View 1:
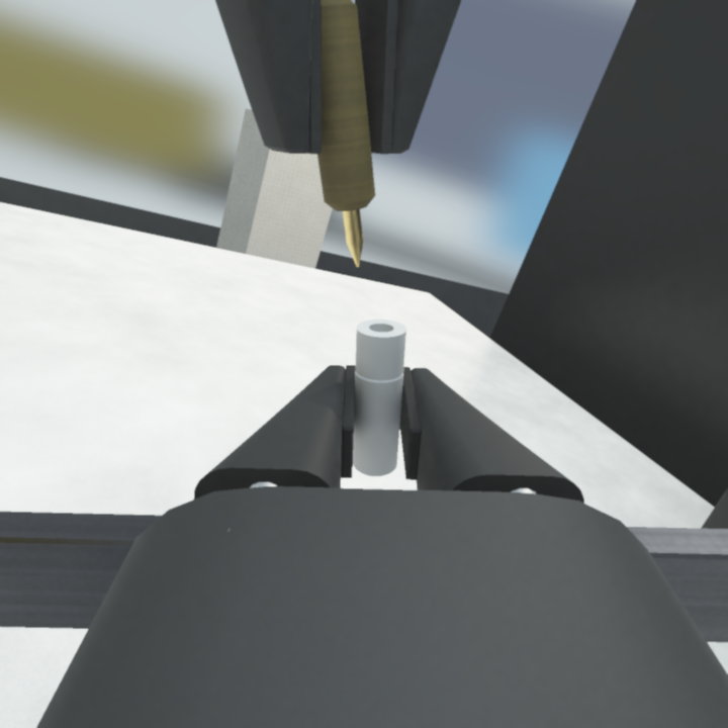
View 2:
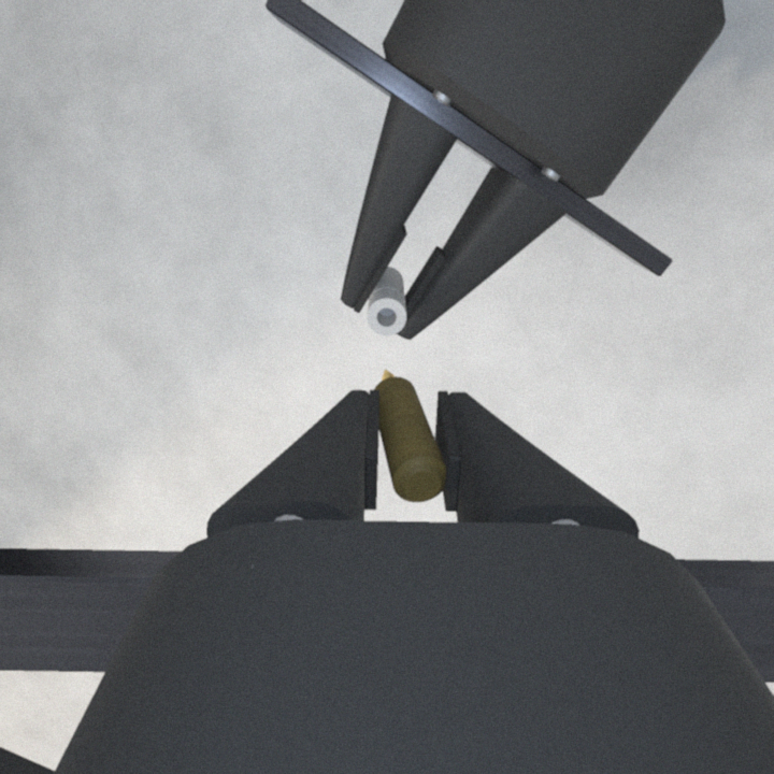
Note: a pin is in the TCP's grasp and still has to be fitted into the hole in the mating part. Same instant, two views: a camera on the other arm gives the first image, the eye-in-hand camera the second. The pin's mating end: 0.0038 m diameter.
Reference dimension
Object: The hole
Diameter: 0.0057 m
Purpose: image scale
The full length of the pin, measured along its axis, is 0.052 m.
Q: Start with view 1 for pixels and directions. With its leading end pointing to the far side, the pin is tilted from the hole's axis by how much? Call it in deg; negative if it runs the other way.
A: 2.9
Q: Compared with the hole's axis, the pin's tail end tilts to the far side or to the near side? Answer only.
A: near side
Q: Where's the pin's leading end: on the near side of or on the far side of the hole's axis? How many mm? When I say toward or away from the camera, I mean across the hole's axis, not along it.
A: 9.7 mm to the far side
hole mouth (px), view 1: (381, 327)
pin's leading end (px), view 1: (358, 266)
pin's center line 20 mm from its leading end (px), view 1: (347, 176)
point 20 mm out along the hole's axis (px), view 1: (385, 237)
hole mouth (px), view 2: (386, 317)
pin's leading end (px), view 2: (385, 369)
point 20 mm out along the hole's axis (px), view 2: (386, 343)
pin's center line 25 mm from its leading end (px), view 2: (400, 416)
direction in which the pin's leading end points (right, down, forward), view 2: [-0.14, -0.46, 0.87]
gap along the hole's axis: 11.2 mm
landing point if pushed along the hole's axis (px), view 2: (385, 354)
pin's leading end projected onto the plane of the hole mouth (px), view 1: (356, 312)
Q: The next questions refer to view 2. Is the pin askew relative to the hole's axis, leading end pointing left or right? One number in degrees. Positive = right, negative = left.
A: -8.5
